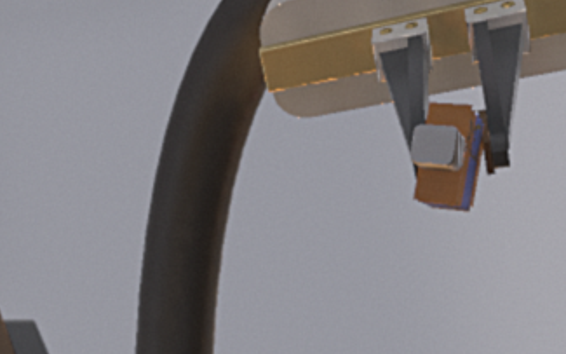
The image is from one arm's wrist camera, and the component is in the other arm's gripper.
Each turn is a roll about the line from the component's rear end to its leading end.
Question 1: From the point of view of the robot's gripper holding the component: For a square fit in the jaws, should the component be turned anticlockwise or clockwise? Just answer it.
clockwise
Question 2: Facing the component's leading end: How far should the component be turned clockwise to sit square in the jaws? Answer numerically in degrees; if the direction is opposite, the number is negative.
-16
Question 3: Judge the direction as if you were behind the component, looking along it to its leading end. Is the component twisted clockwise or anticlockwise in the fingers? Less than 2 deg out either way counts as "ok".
anticlockwise
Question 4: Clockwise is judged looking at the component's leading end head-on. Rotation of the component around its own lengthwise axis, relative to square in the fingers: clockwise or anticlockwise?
clockwise
